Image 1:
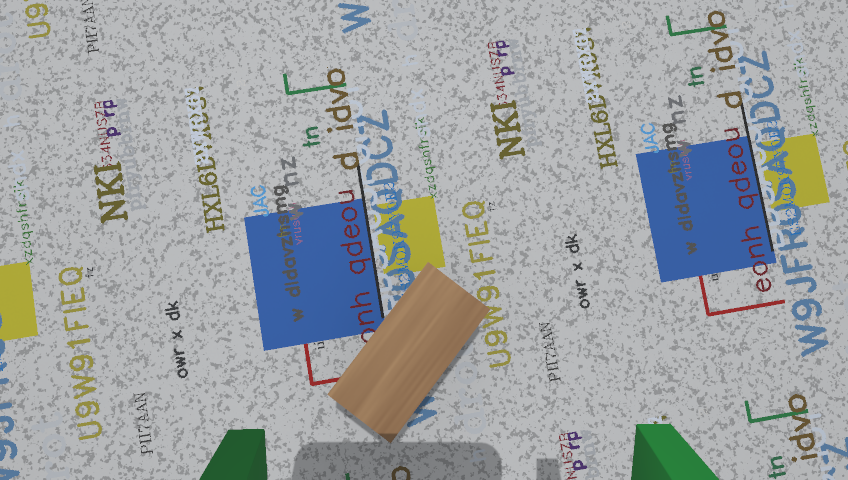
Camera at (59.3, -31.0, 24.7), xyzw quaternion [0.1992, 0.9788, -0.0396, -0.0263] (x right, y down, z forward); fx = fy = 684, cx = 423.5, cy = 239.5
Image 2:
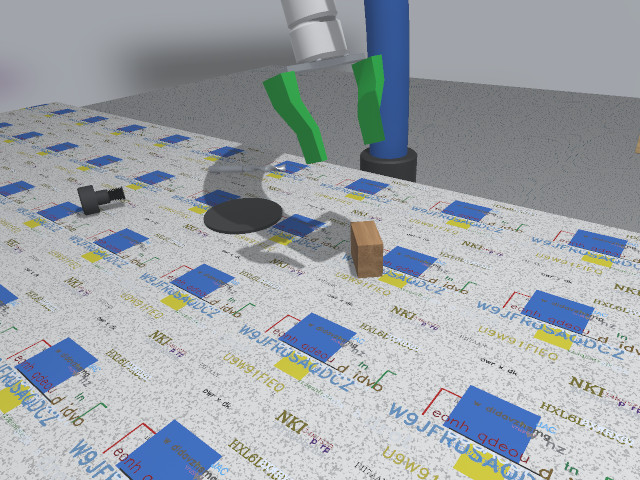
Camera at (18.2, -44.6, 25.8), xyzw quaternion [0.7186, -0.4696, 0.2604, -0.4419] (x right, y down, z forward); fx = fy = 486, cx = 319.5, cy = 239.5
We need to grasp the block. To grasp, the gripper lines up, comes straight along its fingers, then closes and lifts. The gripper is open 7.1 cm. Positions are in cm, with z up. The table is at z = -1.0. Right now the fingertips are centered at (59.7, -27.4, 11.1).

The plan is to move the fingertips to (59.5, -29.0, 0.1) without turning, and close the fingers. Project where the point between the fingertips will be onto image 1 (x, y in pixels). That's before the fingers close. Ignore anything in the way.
(414, 354)

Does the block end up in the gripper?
Yes
